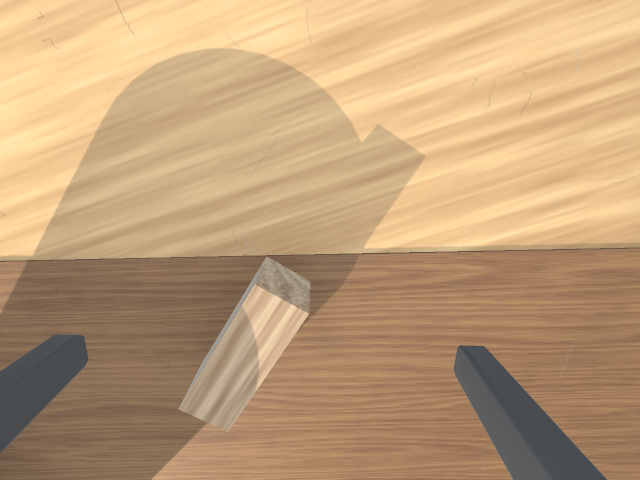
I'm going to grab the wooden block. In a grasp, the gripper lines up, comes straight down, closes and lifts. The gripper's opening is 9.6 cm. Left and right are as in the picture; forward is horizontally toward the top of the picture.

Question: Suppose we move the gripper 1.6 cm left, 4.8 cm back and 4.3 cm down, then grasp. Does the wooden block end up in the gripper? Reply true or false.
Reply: true

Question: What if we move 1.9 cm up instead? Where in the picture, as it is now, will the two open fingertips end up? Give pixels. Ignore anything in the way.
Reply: (25, 405) and (491, 416)
